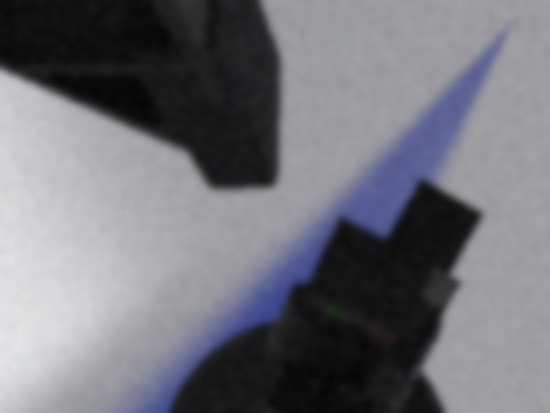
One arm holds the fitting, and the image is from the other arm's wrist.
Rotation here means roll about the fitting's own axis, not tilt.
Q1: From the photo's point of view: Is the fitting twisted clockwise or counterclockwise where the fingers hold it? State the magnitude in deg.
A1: Counterclockwise, 5°
